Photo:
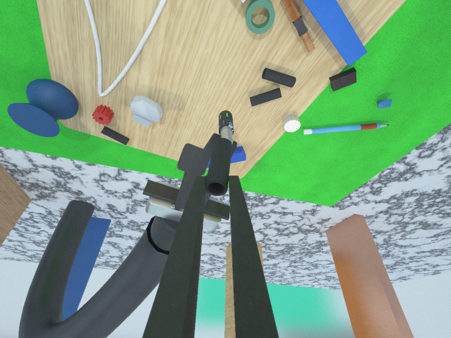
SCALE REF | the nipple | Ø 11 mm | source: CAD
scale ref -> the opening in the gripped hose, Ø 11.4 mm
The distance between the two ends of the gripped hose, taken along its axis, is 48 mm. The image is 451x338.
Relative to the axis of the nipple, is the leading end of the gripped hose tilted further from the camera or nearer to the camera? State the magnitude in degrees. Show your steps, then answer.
Leading end at [223, 145]
30 mm back along its center line: [219, 169]
If it were straight, that would be at [223, 165]
The difference has a component of 5.0 px further from the camera
At about 1.17 px/mm, that's 5.0 / 1.17 = 4.3 mm
Its rear end leans asin(4.3 / 30) = 8° that way, so its leading end points nearer to the camera
So: nearer, 8°
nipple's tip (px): [226, 144]
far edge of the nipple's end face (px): [227, 148]
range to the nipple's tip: 17.8 cm
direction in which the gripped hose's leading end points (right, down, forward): [0.09, -0.67, 0.73]
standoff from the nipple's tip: 1.4 mm
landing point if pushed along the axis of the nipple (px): [223, 144]
